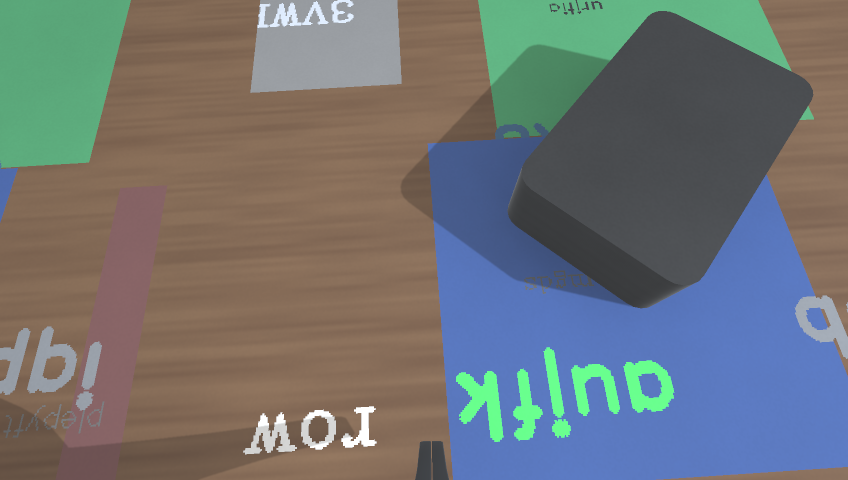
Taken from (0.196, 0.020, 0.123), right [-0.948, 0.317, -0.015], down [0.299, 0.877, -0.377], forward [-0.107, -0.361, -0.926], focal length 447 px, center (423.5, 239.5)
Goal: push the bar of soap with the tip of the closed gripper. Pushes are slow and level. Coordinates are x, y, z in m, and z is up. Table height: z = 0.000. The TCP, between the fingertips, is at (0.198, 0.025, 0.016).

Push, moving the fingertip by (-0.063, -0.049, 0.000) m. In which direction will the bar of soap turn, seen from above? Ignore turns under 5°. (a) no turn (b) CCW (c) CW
c

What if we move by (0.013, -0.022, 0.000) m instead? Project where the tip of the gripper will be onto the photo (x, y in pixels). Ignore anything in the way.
(349, 366)
